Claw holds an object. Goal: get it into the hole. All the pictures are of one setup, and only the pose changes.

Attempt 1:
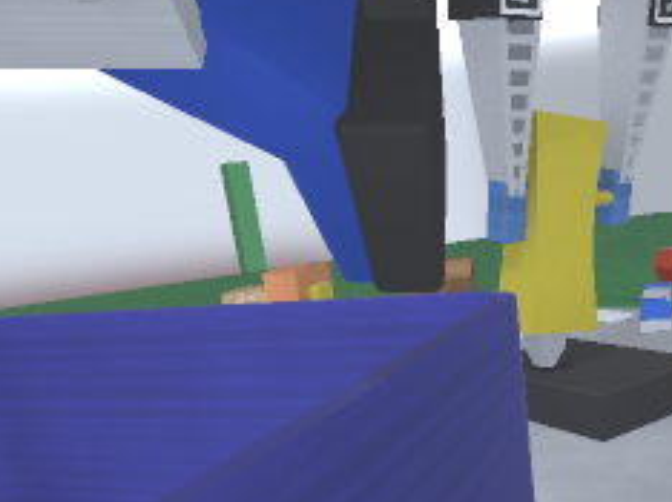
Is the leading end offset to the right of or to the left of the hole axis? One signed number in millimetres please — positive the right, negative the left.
-3
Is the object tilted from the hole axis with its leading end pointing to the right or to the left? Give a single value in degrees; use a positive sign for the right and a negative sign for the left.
-6
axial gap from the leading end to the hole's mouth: 2 mm

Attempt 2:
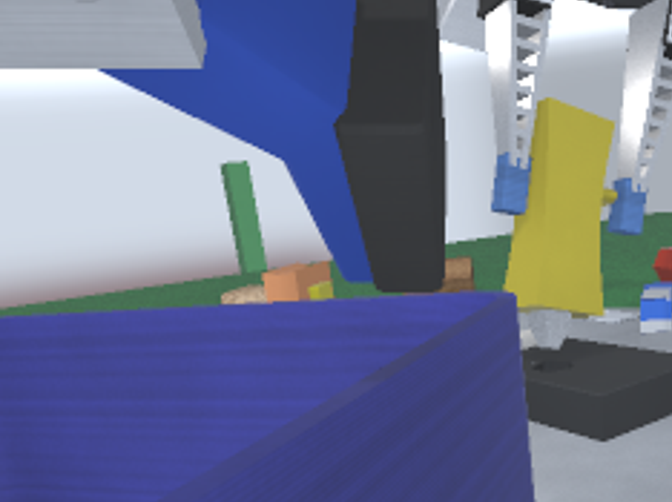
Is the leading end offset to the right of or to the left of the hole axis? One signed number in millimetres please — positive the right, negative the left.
-1
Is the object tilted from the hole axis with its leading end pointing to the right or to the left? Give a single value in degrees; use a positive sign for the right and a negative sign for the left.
-8
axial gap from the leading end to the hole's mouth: 7 mm
